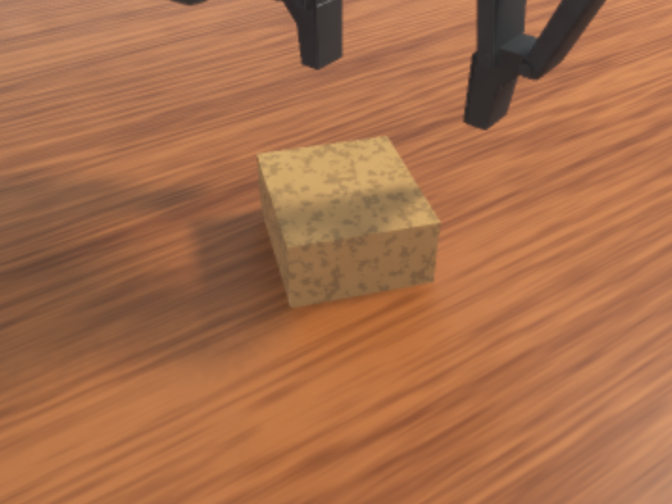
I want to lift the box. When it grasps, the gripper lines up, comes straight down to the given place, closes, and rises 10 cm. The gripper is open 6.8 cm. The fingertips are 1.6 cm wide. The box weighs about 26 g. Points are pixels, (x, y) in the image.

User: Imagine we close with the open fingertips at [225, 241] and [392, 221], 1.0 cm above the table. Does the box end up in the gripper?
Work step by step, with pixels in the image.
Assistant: Way in: a finger hits the box at [392, 173].
Answer: No.
